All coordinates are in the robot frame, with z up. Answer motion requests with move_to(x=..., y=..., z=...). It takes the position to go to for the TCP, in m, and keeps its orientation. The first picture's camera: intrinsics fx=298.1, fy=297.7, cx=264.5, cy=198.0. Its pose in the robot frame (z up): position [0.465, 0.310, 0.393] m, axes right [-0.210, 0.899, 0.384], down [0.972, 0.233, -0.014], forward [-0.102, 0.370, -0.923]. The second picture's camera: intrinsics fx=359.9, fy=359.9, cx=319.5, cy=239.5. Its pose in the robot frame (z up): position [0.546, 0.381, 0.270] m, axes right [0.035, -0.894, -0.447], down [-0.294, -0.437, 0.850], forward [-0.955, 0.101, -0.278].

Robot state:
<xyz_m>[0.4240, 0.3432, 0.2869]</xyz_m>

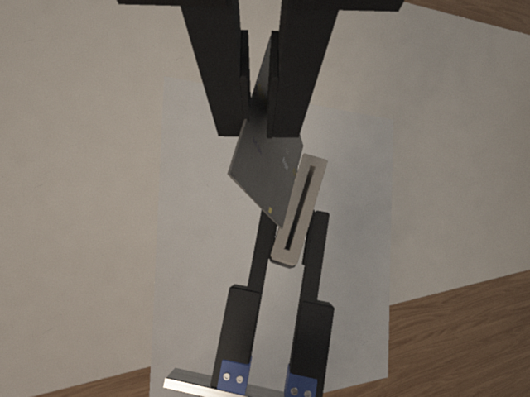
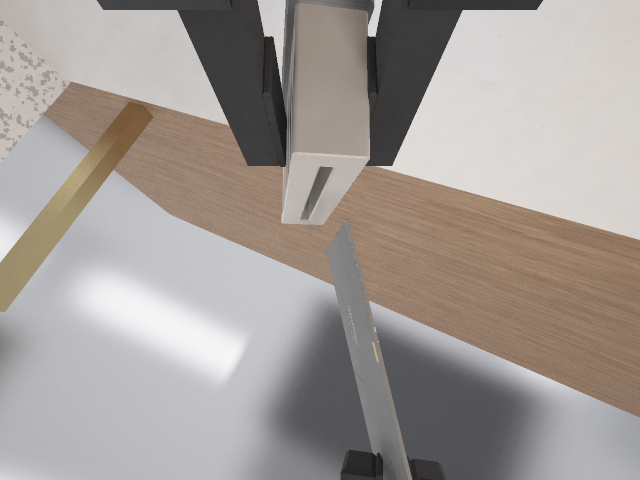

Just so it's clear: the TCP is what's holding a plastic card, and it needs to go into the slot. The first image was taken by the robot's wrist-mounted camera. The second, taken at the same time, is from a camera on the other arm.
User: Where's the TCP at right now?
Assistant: [0.4240, 0.3432, 0.2869]
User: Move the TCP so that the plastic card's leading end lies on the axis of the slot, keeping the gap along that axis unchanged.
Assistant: move_to(x=0.4329, y=0.3492, z=0.2912)
